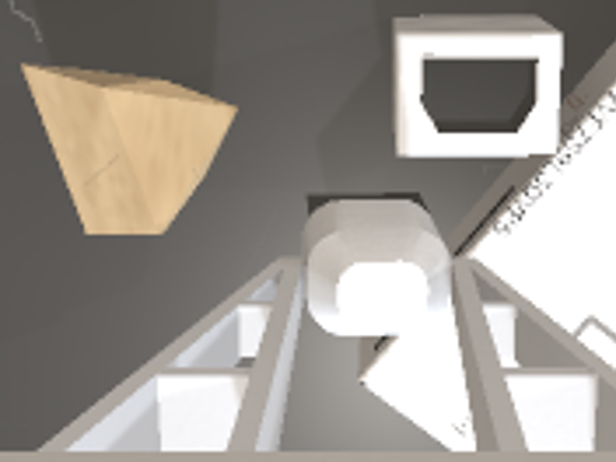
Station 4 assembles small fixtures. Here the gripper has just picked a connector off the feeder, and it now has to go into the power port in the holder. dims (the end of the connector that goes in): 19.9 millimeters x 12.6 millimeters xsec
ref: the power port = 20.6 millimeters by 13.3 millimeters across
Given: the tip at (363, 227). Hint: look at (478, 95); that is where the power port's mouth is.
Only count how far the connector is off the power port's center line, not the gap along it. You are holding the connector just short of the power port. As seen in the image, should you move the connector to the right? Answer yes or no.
Yes
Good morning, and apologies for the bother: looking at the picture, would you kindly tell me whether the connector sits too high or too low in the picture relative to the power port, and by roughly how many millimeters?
Too low, by 22.7 mm
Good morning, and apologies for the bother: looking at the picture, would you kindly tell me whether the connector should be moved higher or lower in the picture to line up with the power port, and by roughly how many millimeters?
Higher, by 22.7 mm
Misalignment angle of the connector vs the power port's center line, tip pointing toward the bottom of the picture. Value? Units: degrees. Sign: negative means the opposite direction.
-1
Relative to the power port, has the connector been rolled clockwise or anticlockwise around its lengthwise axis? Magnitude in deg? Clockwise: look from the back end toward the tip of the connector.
0 degrees
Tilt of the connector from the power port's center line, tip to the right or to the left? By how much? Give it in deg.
Left, 5 degrees
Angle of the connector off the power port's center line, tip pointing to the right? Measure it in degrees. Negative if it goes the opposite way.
-5
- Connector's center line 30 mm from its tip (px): (378, 280)
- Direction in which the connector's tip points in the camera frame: [-0.09, -0.32, 0.94]
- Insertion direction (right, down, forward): [-0.01, -0.31, 0.95]
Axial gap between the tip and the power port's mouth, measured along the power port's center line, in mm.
Can't tell exactly when looking along the axis: probably 0 to 9 mm. A side view would settle it.
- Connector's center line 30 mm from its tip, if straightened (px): (362, 277)
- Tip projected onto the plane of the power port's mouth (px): (363, 219)
